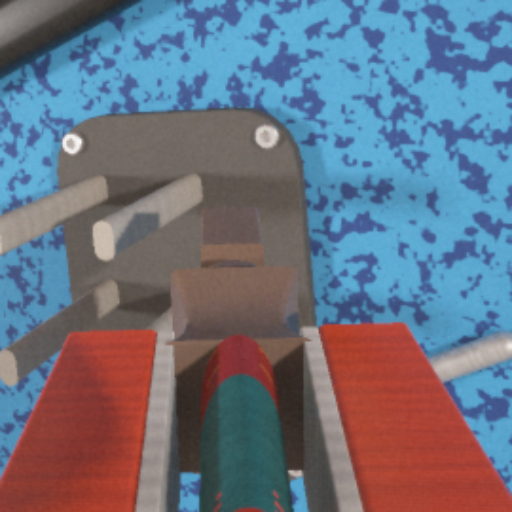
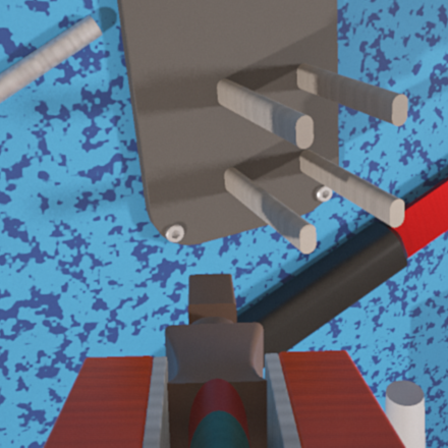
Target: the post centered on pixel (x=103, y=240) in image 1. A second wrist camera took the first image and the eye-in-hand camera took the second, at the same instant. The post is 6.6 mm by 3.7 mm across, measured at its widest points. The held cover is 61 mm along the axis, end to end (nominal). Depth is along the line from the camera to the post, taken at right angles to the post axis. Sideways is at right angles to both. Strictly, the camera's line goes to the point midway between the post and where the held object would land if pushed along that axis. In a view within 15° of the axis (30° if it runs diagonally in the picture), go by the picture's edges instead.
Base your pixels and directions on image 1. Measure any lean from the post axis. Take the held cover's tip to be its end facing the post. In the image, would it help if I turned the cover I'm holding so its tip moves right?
Yes

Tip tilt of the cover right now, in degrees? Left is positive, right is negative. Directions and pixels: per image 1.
+21.5°

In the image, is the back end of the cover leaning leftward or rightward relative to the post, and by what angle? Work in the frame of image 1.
Rightward, 21.5°

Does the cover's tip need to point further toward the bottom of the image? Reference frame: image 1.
Yes

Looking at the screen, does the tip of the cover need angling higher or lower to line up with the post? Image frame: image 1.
Lower

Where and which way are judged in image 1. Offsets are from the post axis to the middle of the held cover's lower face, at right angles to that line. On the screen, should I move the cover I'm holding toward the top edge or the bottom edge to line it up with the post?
bottom

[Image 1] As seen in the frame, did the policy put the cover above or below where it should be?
Above

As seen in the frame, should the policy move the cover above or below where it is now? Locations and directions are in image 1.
Below

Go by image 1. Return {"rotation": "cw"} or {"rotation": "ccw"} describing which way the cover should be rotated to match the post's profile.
{"rotation": "ccw"}

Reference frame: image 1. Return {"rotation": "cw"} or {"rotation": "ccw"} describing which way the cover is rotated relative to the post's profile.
{"rotation": "cw"}

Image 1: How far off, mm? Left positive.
-25 mm

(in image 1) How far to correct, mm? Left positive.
25 mm
